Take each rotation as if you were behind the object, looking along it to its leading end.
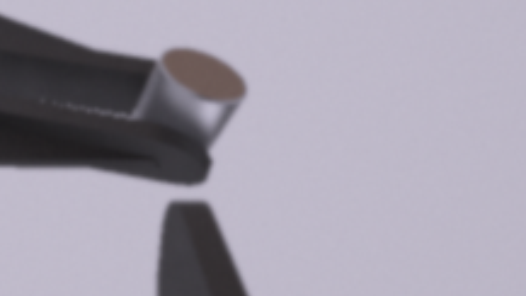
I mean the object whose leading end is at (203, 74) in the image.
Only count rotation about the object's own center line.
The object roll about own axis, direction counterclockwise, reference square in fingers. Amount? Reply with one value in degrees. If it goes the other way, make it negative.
4

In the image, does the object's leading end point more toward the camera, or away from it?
toward

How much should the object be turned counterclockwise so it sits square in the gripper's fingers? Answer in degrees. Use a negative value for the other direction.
-4
